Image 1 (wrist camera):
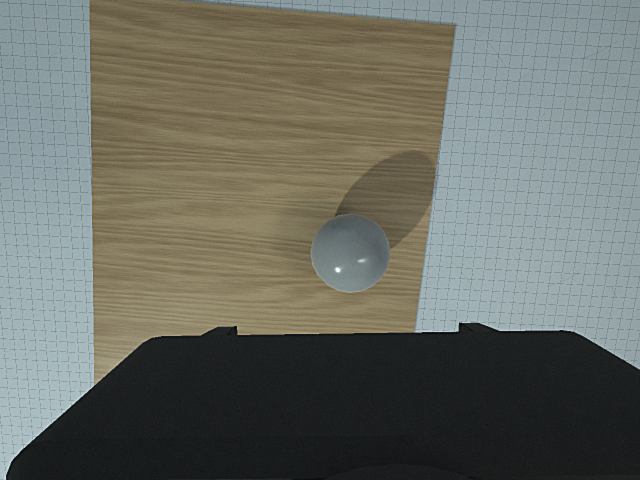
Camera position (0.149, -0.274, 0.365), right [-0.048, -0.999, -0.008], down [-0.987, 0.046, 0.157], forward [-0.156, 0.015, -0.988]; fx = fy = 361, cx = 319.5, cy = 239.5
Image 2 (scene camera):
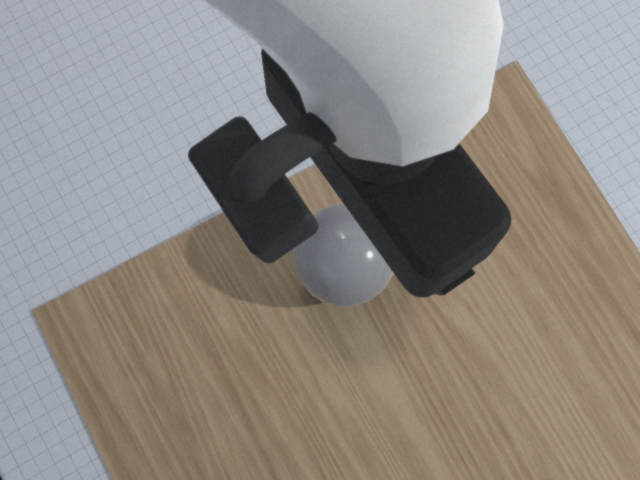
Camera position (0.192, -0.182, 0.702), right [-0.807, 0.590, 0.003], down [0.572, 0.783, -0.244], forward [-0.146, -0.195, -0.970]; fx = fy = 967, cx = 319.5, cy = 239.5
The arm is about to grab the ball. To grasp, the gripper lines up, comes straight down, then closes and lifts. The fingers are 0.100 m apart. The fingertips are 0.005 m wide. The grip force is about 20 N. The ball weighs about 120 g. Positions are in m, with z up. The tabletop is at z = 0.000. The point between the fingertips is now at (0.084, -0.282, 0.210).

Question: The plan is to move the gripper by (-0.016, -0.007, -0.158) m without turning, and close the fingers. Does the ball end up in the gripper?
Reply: No.

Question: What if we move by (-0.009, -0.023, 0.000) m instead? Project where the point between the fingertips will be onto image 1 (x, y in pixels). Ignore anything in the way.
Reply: (398, 345)

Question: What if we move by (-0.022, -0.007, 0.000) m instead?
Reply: (364, 373)

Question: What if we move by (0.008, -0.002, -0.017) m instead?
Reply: (348, 299)

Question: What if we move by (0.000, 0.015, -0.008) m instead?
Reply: (313, 323)

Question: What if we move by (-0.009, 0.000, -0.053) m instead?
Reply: (342, 307)

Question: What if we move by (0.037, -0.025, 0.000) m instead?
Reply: (400, 245)

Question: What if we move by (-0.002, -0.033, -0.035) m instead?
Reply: (403, 304)

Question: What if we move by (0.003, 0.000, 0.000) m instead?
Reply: (347, 321)
